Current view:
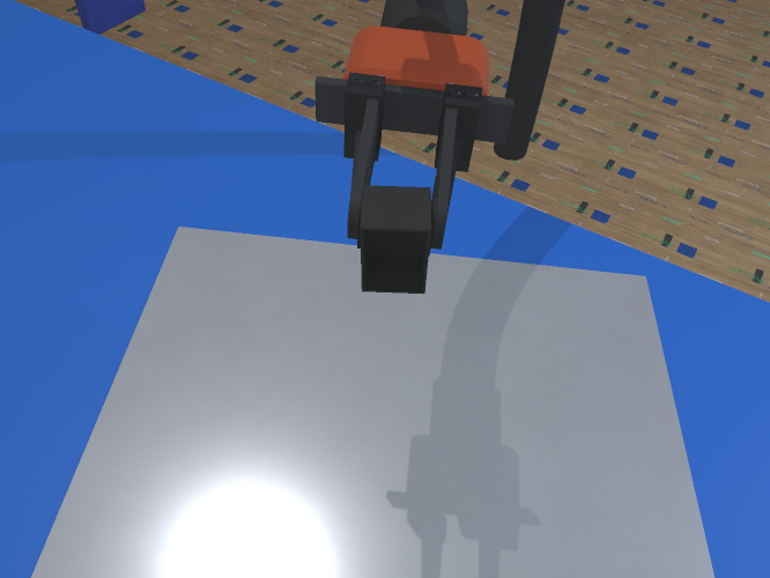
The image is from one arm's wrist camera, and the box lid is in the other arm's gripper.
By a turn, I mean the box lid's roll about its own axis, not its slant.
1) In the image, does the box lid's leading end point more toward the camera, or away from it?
toward
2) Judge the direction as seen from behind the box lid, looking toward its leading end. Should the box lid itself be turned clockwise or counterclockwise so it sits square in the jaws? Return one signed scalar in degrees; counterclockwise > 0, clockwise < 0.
3
